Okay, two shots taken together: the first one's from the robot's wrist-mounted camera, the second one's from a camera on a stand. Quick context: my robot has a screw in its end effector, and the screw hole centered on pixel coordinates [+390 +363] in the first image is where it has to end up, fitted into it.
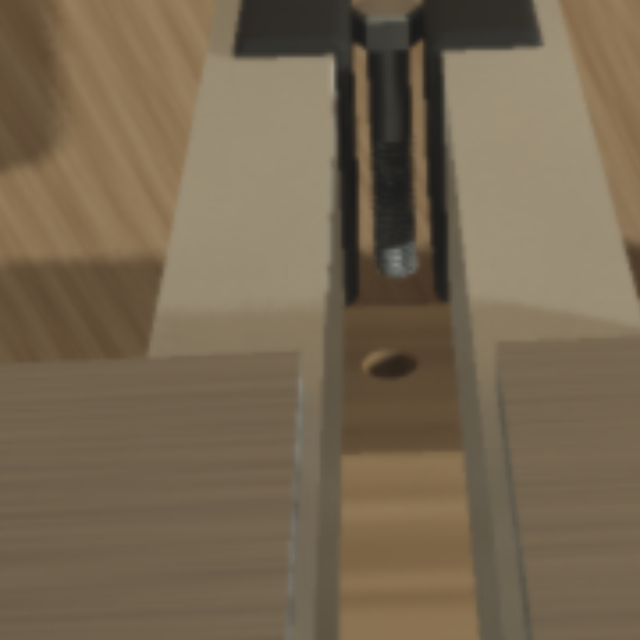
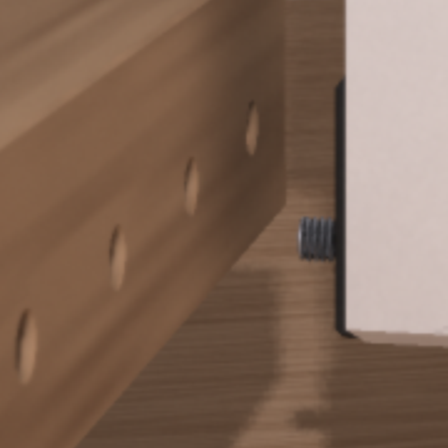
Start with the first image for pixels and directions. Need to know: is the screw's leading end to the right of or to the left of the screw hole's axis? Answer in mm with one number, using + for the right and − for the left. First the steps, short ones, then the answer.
Tip at (395, 267), screw hole at (390, 363)
Gap along the axis ≈ 4.4 mm
Pushed straight in, it lands at (397, 309)
Its miss has a component of 8.9 px to the right
Scale that way ≈ 11.21 px/mm
Offset = 8.9 / 11.21 = 0.8 mm
=> 0.8
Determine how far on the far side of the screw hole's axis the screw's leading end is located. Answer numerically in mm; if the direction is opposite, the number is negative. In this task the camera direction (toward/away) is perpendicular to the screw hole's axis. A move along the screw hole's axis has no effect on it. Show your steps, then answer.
The first image: tip at (395, 267), screw hole at (390, 363)
The second image: tip at (301, 238), screw hole at (251, 128)
Let g be the gap along the axis, d the offset away from the first image's camera, and s the offset to the right in the first image
s ≈ 0.8 mm
In the first image it looks 8.6 mm out along the axis: 0.86 g + 0.52 d = 8.6
In the second image it looks 9.3 mm across the axis (down is positive): 0.97 d + 0.23 s = 9.3
Solving: g = 4.3 mm, d = 9.4 mm
=> 9.4
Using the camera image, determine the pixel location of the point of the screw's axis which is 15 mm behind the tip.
(390, 115)
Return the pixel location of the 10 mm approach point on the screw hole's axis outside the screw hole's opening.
(386, 261)
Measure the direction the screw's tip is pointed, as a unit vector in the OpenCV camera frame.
[0.02, 0.95, 0.32]
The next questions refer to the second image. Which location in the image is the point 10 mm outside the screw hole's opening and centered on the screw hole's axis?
(367, 132)
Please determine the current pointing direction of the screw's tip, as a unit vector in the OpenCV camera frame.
[-0.98, -0.03, 0.19]
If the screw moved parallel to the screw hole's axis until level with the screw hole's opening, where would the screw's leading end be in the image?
(251, 236)
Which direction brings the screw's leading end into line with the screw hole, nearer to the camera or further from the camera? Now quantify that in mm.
1.5 mm nearer
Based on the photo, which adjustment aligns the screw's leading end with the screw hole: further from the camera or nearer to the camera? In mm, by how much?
1.5 mm nearer
